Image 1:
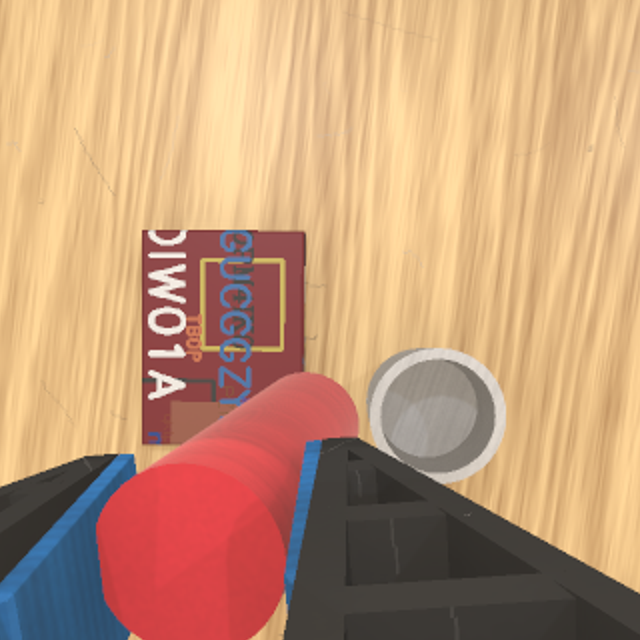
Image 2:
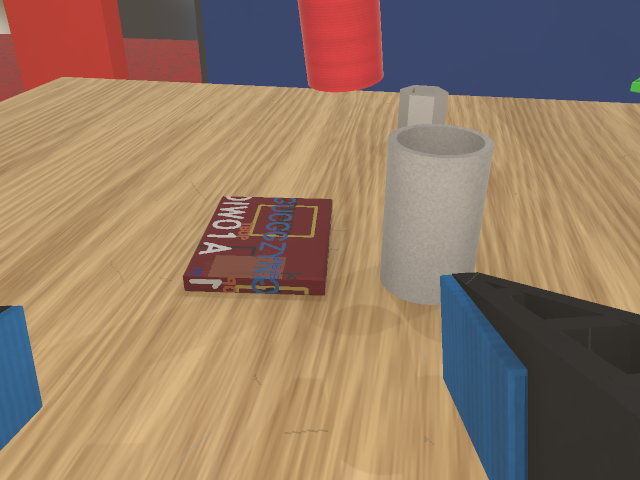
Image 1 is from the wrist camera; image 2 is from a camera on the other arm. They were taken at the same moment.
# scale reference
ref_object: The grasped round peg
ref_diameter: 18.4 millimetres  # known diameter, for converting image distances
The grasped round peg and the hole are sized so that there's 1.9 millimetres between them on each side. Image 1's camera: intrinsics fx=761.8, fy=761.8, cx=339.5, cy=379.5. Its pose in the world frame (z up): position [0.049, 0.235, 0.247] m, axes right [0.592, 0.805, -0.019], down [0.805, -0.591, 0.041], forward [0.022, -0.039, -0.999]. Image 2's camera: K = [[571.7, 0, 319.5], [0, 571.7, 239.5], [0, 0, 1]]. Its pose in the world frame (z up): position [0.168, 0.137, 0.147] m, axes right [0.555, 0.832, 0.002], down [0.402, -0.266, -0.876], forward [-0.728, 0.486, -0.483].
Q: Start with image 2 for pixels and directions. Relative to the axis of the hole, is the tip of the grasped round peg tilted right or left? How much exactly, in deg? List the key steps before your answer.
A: Tip at (345, 78)
10 mm back along its center line: (341, 36)
If it were straight, that would be at (346, 35)
The difference has a component of 4.2 px left
At about 4.25 px/mm, that's 4.2 / 4.25 = 1.0 mm
Its tail end leans asin(1.0 / 10) = 6° that way, so its tip points right
Answer: 6° right
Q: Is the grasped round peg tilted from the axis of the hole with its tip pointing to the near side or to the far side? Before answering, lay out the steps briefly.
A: Tip at (345, 78)
10 mm back along its center line: (341, 36)
If it were straight, that would be at (346, 35)
The difference has a component of 0.9 px to the near side
At about 0.82 px/mm, that's 0.9 / 0.82 = 1.1 mm
Its tail end leans asin(1.1 / 10) = 6° that way, so its tip points to the far side
Answer: Far side
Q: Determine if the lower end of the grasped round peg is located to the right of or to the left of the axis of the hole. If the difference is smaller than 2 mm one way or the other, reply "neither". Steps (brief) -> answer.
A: Tip at (345, 78), hole at (440, 139)
Gap along the axis ≈ 15.1 mm
Pushed straight in, it lands at (344, 138)
Its miss has a component of 96.2 px left
Scale that way ≈ 3.94 px/mm
Offset = 96.2 / 3.94 = 24.4 mm
Answer: Left
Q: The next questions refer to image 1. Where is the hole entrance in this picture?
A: (437, 416)
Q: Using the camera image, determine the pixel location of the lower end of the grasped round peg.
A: (306, 424)
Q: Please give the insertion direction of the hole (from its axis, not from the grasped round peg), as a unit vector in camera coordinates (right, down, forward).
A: [0.02, -0.04, 1.00]
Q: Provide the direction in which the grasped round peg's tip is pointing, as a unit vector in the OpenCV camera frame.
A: [0.13, -0.14, 0.98]
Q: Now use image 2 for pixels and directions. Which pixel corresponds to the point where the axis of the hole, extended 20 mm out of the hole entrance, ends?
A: (449, 59)
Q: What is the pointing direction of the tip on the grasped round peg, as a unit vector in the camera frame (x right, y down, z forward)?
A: [0.11, 0.82, 0.56]
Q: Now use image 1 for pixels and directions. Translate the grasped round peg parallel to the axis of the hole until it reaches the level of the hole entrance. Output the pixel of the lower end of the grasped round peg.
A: (311, 416)
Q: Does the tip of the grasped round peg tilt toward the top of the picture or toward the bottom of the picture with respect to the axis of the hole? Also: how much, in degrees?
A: 6° up
